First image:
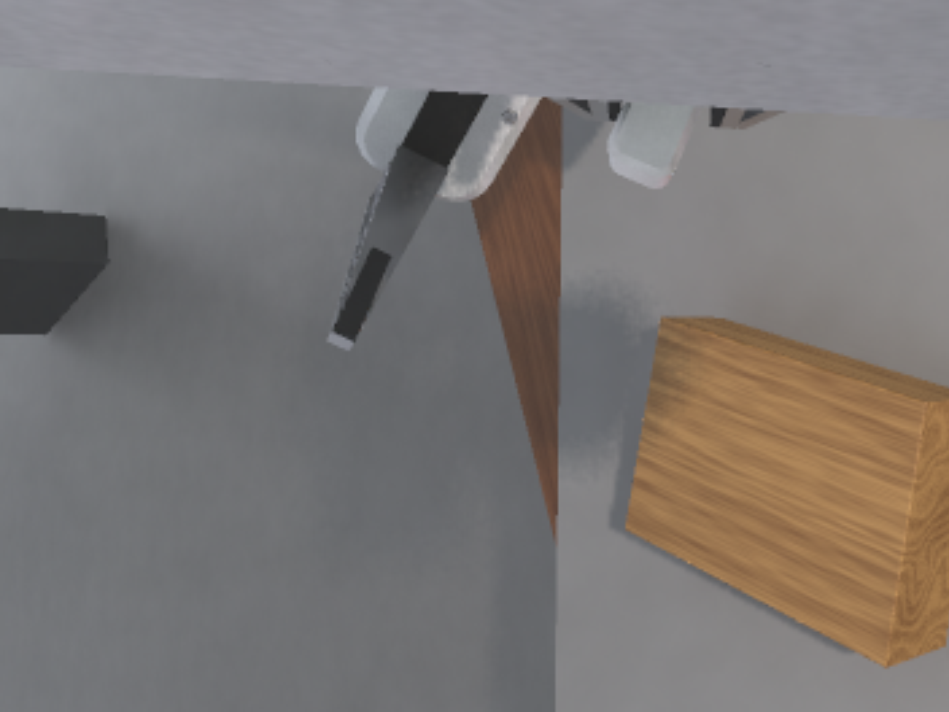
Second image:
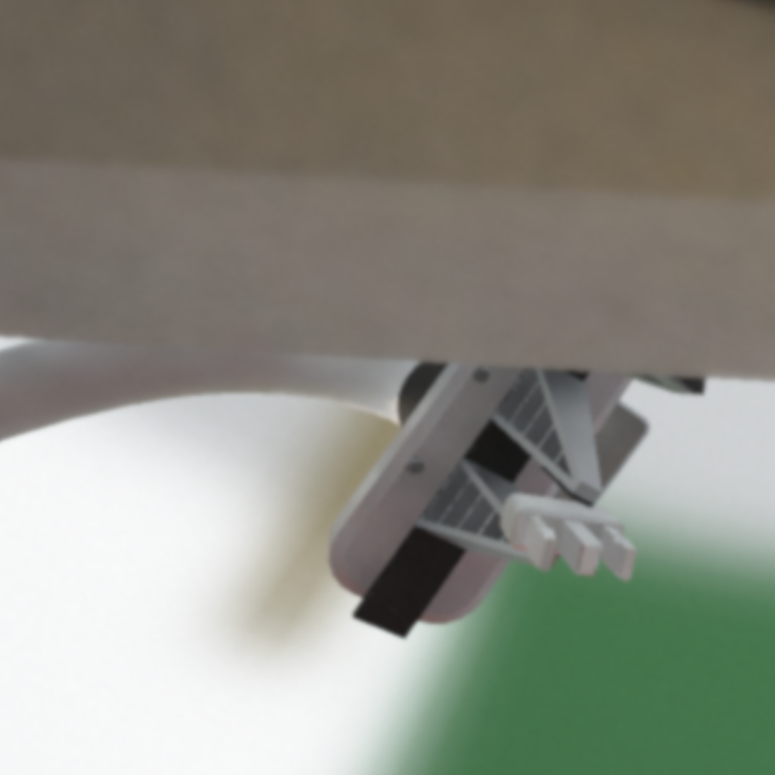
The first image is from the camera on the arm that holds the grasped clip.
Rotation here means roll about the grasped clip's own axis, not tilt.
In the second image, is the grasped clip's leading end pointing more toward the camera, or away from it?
toward
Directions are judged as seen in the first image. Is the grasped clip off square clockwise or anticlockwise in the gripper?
clockwise
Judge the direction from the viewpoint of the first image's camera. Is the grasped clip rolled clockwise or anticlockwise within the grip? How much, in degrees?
20° clockwise
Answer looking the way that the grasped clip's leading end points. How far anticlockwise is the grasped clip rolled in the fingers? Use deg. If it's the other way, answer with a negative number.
-20
